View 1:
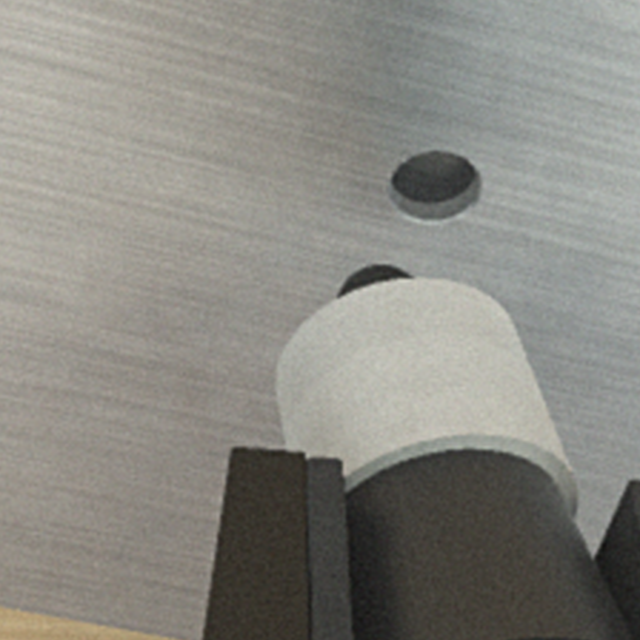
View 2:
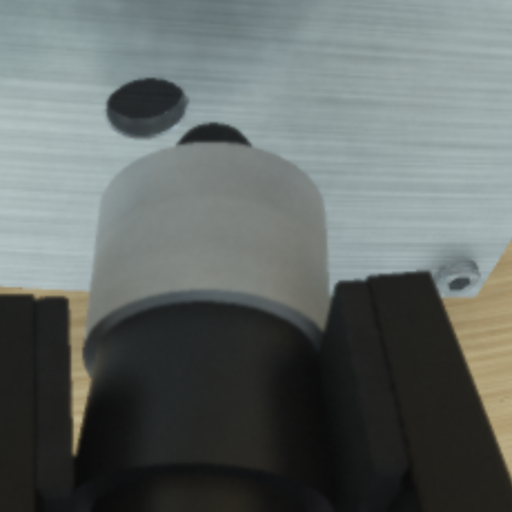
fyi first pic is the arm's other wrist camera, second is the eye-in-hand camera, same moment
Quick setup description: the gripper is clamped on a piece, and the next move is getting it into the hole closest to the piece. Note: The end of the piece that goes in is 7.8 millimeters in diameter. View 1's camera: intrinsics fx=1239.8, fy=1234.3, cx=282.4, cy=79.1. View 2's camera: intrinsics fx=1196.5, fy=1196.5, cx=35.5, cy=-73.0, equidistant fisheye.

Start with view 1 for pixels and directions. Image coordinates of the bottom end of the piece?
x=375, y=290
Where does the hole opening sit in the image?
x=434, y=188
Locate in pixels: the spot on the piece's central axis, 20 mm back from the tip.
x=429, y=480
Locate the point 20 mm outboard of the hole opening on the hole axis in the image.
x=456, y=348
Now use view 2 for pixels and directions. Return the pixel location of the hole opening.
x=146, y=109
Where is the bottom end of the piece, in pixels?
x=214, y=146
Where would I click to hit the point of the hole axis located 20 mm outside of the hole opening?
x=168, y=264
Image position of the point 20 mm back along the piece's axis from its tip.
x=208, y=322
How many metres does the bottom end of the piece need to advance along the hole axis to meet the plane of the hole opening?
0.0097 m
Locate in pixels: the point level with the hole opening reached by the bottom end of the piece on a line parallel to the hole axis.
x=200, y=75
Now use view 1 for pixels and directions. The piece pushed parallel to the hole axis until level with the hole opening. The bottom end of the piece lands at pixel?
x=370, y=218
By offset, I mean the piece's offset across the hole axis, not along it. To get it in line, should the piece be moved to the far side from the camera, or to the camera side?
To the camera side, 2.9 mm.
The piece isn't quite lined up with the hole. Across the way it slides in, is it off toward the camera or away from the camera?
away
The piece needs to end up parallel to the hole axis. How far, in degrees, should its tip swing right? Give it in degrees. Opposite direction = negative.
8.6
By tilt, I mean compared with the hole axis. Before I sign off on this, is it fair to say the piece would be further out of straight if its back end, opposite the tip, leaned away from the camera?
Yes
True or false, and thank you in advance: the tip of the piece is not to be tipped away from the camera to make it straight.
False
